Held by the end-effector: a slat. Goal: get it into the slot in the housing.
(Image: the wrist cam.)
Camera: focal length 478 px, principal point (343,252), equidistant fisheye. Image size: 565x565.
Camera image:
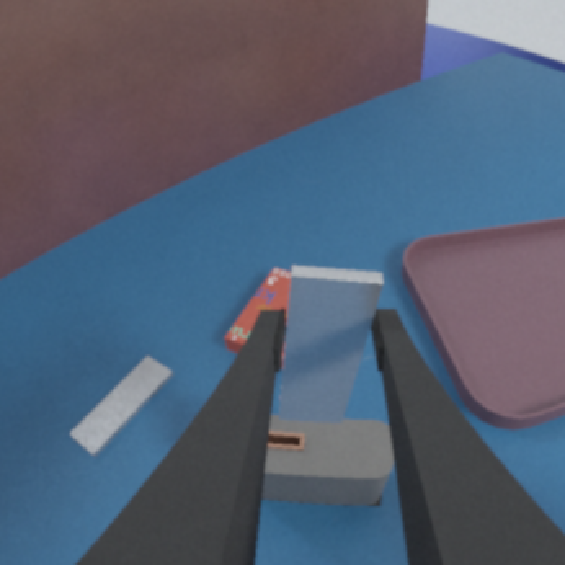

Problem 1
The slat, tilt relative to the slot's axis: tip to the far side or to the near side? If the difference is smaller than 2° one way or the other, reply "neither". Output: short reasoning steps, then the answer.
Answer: Tip at (310,417)
50 mm back along its center line: (325,336)
If it were straight, that would be at (303,351)
The difference has a component of 11.4 px to the far side
At about 2.97 px/mm, that's 11.4 / 2.97 = 3.8 mm
Its rear end leans asin(3.8 / 50) = 4° that way, so its tip points to the near side
=> near side
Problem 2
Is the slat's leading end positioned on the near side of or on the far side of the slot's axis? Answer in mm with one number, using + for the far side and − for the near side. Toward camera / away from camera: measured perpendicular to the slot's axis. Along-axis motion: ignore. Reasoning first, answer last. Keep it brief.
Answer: Tip at (310,417), slot at (273,439)
Gap along the axis ≈ 31.5 mm
Pushed straight in, it lands at (313,444)
Its miss has a component of 12.5 px to the near side
Scale that way ≈ 2.13 px/mm
Offset = 12.5 / 2.13 = 5.9 mm
=> -5.9
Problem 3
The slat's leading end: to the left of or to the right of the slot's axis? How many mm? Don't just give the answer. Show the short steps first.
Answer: Tip at (310,417), slot at (273,439)
Gap along the axis ≈ 31.5 mm
Pushed straight in, it lands at (313,444)
Its miss has a component of 37.9 px right
Scale that way ≈ 2.3 px/mm
Offset = 37.9 / 2.3 = 16.5 mm
=> right, 16.5 mm
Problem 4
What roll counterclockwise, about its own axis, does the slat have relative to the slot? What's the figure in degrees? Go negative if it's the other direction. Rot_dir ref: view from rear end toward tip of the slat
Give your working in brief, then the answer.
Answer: Across its tip, its midline runs from (279,415) to (341,418)
Matched to the slot, that would run from (279,413) to (341,420)
So it's rolled about 4° counterclockwise
=> 4
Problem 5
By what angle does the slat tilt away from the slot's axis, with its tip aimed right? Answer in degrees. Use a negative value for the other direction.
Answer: -8
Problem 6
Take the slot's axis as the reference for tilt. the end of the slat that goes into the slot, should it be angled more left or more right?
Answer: right
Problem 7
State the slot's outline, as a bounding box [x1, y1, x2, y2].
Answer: [245, 432, 301, 445]
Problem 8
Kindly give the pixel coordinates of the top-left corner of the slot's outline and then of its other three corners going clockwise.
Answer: (247,432), (301,436), (300,445), (245,441)
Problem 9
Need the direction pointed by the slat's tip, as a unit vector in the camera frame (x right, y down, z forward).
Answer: [-0.14, 0.74, 0.66]
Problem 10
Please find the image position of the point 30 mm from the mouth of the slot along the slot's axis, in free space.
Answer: (265,413)
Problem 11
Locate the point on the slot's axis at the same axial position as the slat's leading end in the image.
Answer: (264,411)
